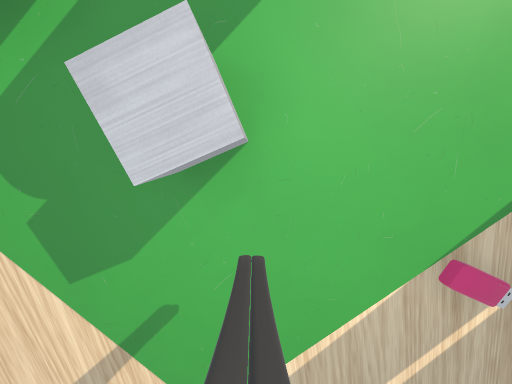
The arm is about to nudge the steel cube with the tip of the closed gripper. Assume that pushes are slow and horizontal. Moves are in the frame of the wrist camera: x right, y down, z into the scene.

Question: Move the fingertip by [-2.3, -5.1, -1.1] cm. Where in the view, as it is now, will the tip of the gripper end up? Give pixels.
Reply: [193, 141]

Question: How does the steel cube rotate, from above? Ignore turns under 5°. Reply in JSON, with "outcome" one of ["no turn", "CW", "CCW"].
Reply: {"outcome": "no turn"}

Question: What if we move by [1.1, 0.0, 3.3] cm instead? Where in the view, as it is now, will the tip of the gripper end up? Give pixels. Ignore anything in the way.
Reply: [270, 242]

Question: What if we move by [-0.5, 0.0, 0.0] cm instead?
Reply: [239, 259]

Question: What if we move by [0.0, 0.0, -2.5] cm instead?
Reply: [249, 284]

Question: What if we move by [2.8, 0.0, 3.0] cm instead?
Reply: [298, 243]

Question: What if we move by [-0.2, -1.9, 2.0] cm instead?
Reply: [249, 213]

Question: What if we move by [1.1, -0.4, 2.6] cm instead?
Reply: [271, 237]
